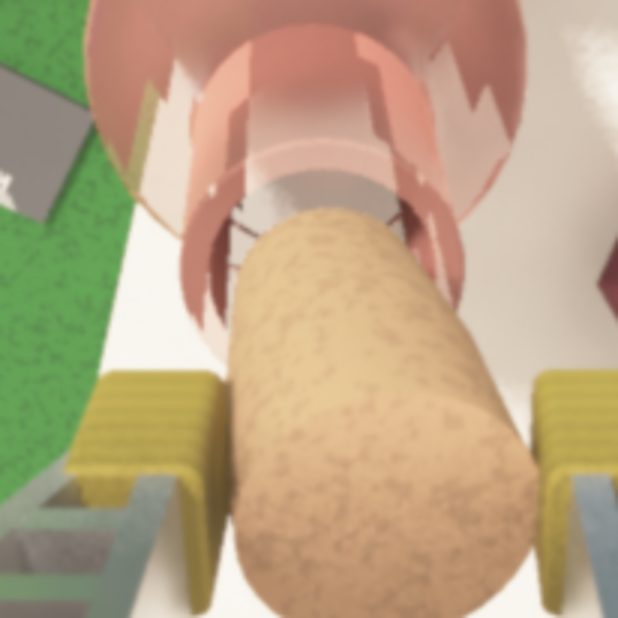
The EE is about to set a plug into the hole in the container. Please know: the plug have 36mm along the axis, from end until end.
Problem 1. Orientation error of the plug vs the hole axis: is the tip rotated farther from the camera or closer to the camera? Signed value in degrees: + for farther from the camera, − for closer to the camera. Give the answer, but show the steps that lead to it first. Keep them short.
If it were straight, the plug would be seen about 26° from end-on
It's seen about 30° from end-on
Its tail end leans 30 - 26 = 4° farther from the camera, so its tip points closer to the camera
Answer: -4

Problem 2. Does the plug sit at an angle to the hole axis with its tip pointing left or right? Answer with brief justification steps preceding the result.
Tip at [327, 293]
30 mm back along its center line: [378, 479]
If it were straight, that would be at [340, 466]
The difference has a component of 37.2 px right
At about 12.96 px/mm, that's 37.2 / 12.96 = 2.9 mm
Its tail end leans asin(2.9 / 30) = 6° that way, so its tip points left
Answer: left

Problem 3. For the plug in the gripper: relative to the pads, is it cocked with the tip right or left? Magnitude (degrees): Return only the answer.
10° left

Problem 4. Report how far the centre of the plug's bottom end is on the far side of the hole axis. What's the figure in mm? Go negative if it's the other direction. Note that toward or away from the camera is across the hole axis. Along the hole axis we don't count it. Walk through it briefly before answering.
Tip at [327, 293], hole at [323, 278]
Gap along the axis ≈ 8.6 mm
Pushed straight in, it lands at [324, 254]
Its miss has a component of 23.4 px closer to the camera
Scale that way ≈ 9.27 px/mm
Offset = 23.4 / 9.27 = 2.5 mm
Answer: -2.5
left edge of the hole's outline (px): [208, 285]
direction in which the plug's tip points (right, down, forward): [-0.18, -0.59, 0.79]
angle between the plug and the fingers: 11°
